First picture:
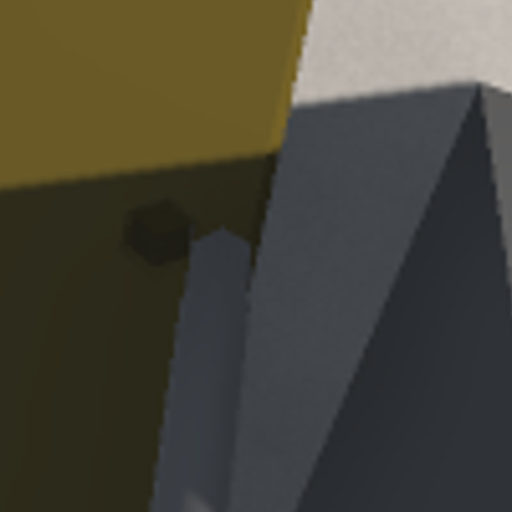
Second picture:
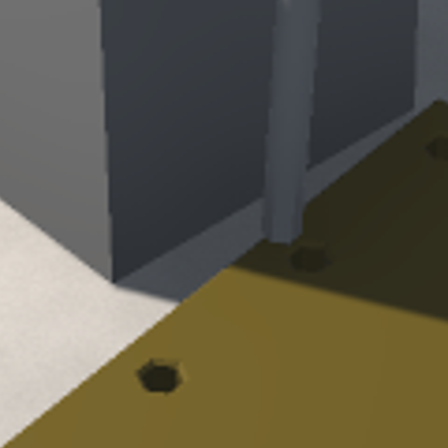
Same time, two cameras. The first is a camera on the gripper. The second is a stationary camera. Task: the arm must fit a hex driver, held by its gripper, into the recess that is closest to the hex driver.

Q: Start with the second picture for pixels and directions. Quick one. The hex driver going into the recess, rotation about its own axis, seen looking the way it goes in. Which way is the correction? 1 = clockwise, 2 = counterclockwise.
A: 1
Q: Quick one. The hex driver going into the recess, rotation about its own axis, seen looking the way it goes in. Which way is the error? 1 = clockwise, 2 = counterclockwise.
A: 2
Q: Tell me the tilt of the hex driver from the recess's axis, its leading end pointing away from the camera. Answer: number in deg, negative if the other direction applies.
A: -1
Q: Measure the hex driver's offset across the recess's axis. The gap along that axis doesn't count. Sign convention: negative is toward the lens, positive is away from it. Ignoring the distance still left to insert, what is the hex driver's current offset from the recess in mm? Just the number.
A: 4
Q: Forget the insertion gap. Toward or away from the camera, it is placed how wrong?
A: Too far away from the camera
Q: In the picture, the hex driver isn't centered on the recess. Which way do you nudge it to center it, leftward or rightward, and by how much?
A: Rightward, 4 mm
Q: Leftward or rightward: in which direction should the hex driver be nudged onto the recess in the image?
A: Rightward
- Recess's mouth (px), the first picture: (161, 238)
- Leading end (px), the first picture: (221, 257)
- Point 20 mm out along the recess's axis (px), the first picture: (154, 335)
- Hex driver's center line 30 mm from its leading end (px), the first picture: (200, 422)
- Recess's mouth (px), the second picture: (309, 256)
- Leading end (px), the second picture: (281, 233)
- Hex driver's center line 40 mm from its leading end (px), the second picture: (296, 30)
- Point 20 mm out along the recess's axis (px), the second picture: (309, 158)
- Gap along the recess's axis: 1 mm
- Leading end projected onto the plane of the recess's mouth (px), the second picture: (281, 240)
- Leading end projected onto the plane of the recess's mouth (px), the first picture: (221, 251)
